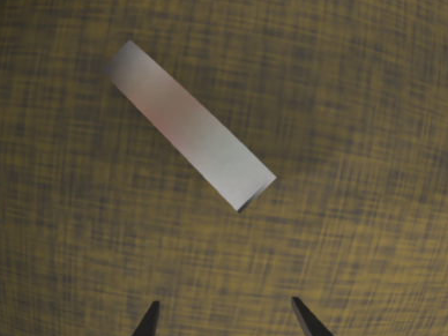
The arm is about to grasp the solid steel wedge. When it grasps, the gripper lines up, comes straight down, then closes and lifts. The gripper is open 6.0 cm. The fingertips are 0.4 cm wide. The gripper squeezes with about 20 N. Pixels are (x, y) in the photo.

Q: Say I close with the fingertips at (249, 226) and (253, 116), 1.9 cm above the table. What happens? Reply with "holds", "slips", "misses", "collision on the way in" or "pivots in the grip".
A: slips
